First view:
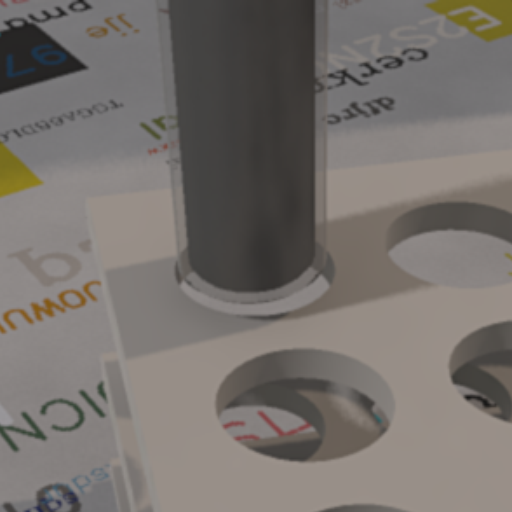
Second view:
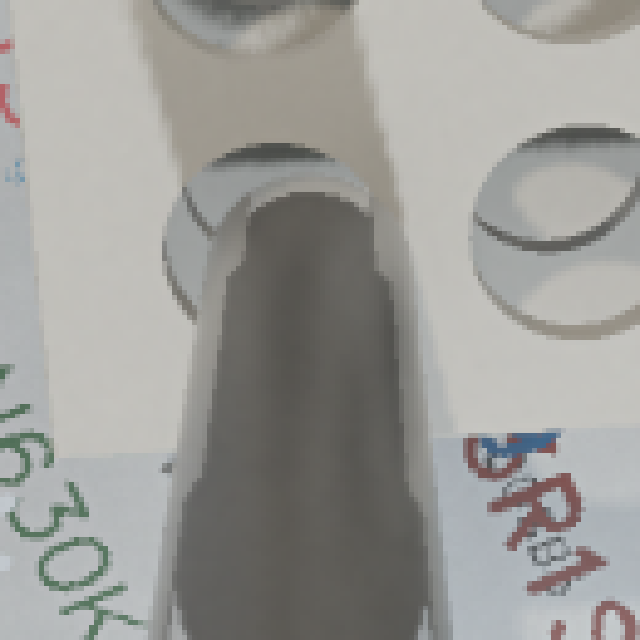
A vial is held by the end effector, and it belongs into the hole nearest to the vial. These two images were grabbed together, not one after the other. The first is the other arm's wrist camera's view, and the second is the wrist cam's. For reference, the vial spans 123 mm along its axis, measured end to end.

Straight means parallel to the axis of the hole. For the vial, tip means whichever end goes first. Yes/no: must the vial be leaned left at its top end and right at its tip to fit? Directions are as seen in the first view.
no
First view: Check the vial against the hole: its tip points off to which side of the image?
Right
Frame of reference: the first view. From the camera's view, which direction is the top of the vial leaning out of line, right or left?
Left
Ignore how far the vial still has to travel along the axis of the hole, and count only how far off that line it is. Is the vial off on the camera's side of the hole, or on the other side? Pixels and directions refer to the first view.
the camera's side
